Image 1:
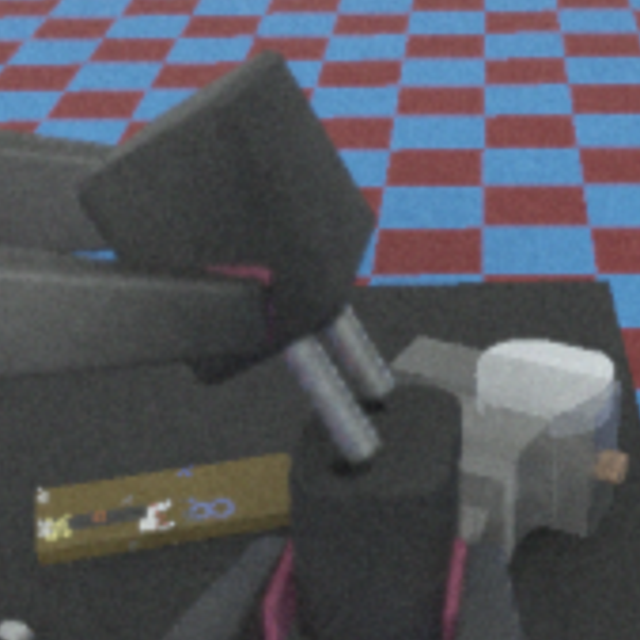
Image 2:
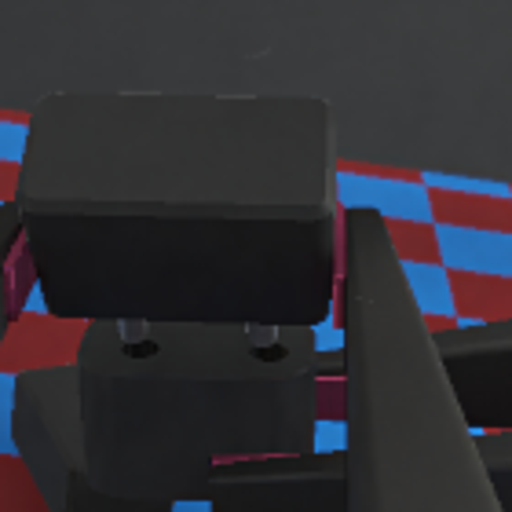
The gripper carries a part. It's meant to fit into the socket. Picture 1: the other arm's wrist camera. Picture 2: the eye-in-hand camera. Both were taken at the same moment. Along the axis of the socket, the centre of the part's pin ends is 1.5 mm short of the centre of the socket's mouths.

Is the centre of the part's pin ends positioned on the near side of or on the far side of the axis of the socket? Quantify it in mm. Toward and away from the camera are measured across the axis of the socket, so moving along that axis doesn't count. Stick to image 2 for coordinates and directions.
far side, 2.1 mm
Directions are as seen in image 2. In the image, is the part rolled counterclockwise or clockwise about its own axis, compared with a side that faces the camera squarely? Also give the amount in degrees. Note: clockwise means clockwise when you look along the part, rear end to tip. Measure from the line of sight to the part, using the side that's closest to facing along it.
clockwise, 9.6°
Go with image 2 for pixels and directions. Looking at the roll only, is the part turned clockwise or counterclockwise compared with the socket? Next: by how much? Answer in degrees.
0.0°
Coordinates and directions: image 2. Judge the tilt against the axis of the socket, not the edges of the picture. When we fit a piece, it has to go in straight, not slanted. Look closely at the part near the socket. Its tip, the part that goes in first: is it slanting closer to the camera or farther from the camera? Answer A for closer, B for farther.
B
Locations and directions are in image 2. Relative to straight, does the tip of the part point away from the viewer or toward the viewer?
away
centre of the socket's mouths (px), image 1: [357, 436]
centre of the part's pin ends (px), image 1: [374, 422]
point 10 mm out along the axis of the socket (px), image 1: [355, 360]
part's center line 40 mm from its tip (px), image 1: [197, 137]
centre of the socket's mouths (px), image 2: [204, 350]
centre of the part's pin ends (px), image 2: [198, 334]
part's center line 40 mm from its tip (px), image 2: [180, 165]
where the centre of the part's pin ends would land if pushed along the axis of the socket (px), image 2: [198, 343]
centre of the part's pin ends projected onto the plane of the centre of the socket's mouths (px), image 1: [374, 433]
